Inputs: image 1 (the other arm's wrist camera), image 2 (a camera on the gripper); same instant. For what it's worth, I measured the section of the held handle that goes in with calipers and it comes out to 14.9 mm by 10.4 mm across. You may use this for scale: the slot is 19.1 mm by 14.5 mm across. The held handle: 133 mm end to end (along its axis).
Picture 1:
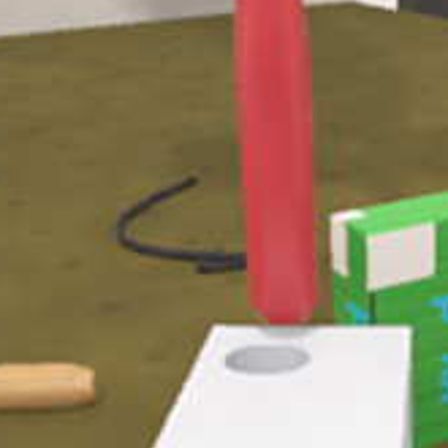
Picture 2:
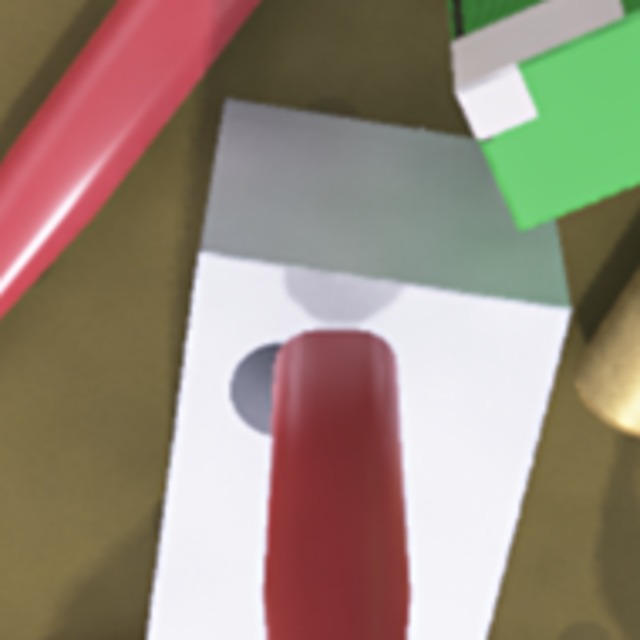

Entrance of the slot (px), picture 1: [267, 359]
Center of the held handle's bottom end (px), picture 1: [284, 320]
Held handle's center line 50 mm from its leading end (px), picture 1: [273, 84]
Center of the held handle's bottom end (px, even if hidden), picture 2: [336, 352]
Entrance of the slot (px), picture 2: [303, 394]
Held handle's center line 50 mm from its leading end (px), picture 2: [336, 576]
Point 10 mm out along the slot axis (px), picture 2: [301, 435]
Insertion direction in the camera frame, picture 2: [0.02, -0.57, 0.82]
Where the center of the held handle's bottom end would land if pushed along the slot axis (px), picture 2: [337, 332]
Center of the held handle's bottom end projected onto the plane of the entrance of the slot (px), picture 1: [286, 340]
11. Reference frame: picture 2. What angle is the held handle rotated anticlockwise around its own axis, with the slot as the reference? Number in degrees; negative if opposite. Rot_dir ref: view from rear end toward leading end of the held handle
9.2
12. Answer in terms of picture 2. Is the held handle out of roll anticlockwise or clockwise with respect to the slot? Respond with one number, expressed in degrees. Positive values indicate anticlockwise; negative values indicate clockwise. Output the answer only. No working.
9.2
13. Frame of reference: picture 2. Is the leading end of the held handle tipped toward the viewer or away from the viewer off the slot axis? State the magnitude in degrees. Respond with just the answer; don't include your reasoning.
Away, 3.0°
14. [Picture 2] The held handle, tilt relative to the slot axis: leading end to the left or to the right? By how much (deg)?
Left, 0.9°
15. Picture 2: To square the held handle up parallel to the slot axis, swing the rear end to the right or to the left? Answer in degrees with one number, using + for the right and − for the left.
-0.9
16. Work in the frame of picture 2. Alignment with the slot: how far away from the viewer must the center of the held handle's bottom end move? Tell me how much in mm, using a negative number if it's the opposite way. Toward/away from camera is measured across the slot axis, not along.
9.1
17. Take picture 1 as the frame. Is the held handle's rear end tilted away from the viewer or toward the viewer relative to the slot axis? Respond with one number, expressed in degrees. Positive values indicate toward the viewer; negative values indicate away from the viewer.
-3.0
